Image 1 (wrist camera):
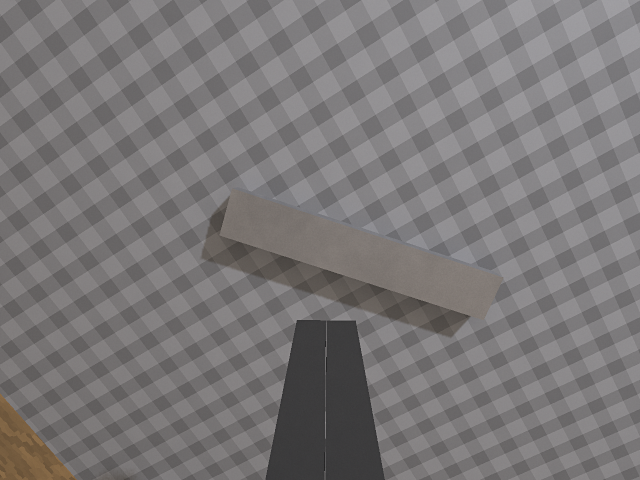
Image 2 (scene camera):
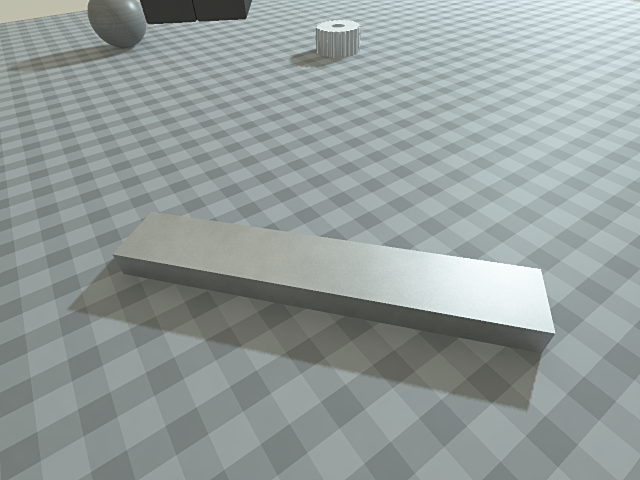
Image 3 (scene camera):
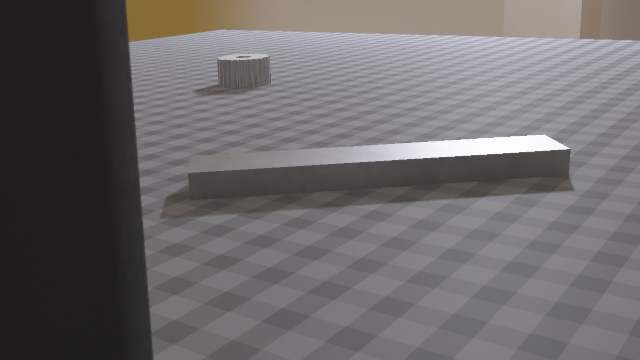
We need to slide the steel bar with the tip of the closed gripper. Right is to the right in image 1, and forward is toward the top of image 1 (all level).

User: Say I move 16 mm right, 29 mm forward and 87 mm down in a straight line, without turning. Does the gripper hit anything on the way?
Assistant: No
